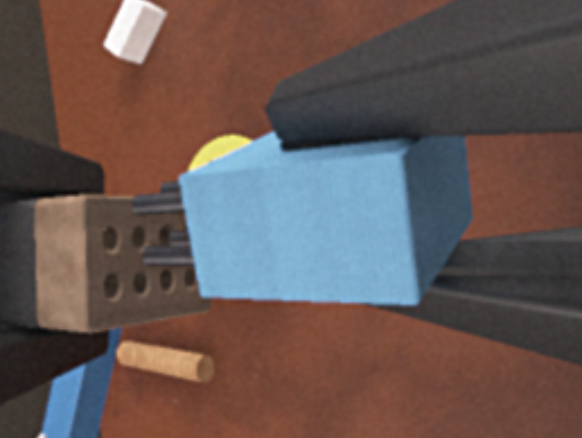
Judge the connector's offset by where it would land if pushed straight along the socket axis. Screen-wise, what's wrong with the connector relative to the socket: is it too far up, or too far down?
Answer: It's too far up on the screen.
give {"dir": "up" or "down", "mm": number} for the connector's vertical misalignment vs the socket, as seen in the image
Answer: {"dir": "up", "mm": 8.5}
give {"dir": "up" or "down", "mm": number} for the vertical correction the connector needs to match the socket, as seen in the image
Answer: {"dir": "down", "mm": 8.5}
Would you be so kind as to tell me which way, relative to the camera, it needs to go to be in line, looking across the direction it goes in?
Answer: Away from the camera
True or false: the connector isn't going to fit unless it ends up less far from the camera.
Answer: False
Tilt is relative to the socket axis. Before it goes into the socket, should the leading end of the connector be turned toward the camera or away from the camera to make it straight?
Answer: away
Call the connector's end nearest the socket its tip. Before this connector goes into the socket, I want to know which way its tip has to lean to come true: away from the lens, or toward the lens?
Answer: Away from the lens
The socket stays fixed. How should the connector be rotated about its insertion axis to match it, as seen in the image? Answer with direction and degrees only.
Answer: clockwise 16 degrees
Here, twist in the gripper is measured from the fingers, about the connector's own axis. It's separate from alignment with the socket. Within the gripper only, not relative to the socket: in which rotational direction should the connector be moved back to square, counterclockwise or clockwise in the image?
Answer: Counterclockwise
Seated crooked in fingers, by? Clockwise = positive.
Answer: +28°
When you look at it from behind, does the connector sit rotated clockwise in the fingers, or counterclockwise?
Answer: clockwise
